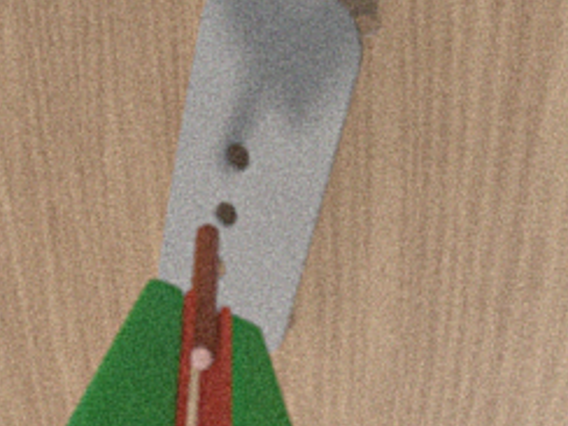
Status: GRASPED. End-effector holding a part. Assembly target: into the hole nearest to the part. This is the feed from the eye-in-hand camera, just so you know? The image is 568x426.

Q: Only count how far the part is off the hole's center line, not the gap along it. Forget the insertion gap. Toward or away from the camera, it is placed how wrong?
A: Too much toward the camera
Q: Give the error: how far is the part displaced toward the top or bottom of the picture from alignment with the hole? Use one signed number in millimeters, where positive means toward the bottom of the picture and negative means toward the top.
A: +2 mm
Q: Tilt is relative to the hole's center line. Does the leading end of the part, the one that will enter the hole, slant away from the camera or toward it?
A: away
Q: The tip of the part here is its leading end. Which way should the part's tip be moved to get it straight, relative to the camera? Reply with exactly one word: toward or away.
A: toward
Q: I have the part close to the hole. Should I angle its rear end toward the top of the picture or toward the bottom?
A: Top
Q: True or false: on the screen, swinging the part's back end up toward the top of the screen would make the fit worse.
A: False
